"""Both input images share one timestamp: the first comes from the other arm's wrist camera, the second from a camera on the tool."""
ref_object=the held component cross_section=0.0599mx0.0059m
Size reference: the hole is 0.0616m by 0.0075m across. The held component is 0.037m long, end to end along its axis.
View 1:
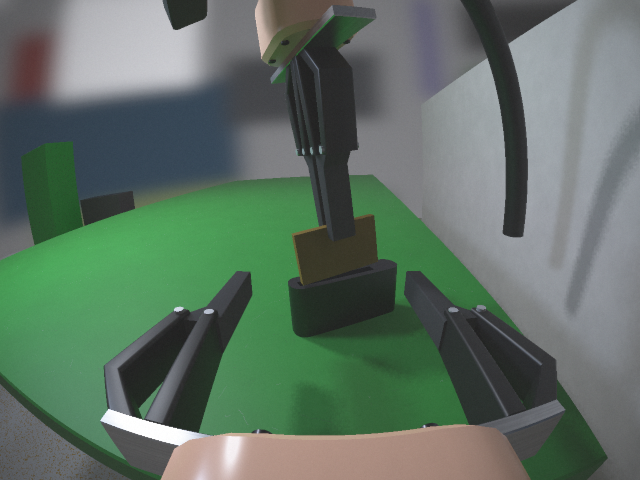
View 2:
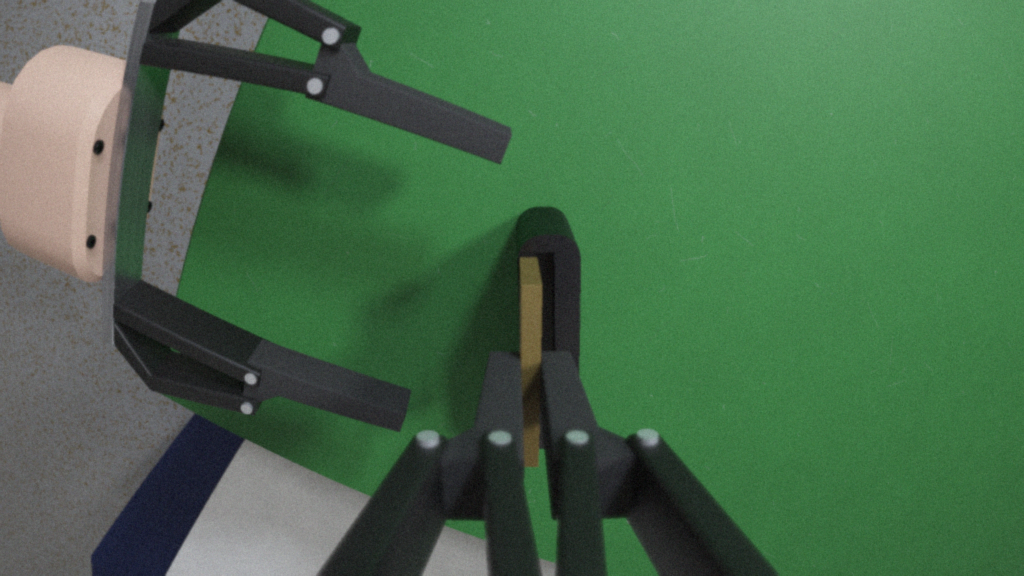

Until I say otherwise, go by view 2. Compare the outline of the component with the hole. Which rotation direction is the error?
Clockwise

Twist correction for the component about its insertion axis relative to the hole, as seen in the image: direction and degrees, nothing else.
counterclockwise 2°

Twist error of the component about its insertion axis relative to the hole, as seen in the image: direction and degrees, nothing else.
clockwise 2°

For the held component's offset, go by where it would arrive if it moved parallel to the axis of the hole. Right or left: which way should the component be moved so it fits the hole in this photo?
right

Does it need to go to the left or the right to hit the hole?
right

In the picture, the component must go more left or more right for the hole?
More right

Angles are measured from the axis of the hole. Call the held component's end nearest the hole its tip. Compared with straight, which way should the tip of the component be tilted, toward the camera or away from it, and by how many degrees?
Toward the camera, 6°
